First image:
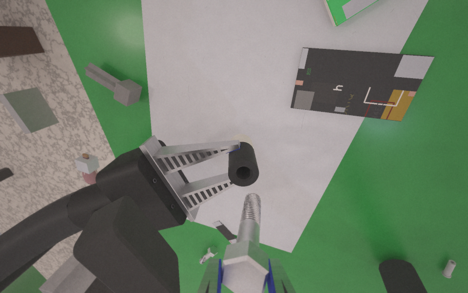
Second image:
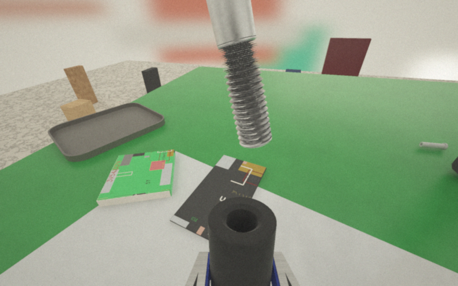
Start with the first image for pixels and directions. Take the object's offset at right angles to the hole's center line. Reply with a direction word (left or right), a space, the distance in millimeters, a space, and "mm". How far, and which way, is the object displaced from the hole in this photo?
right 5 mm
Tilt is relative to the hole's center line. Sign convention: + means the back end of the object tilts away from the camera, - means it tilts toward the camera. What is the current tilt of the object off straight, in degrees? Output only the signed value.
-12
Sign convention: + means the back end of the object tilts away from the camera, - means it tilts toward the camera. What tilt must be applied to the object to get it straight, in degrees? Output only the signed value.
+12
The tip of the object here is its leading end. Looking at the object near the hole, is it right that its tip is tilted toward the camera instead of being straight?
No
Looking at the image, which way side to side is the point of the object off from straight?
Right
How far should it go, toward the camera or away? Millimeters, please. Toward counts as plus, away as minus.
+3 mm
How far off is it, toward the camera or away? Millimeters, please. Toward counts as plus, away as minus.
-3 mm
